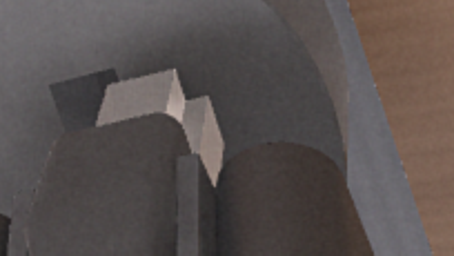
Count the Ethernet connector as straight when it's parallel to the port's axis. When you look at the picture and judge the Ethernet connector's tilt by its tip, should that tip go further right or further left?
The tip should go further right.
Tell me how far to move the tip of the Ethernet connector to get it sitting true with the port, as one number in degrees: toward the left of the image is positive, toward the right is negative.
-2°
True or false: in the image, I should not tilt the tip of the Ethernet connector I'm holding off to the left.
True
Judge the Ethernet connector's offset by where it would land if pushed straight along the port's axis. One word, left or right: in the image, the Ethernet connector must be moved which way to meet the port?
left
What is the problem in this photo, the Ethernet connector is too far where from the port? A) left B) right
B
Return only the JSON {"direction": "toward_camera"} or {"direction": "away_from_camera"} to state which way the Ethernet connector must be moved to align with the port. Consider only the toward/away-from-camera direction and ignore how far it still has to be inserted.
{"direction": "away_from_camera"}
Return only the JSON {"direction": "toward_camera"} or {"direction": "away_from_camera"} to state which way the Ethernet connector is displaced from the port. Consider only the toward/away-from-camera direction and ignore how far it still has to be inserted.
{"direction": "toward_camera"}
